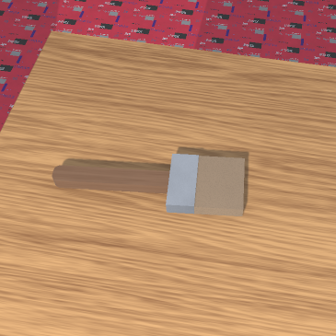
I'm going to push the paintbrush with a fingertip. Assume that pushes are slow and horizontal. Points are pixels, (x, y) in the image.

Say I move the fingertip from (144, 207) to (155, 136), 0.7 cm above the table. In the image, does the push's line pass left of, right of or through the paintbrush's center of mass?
Left of it

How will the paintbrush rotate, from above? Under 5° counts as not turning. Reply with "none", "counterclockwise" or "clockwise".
clockwise
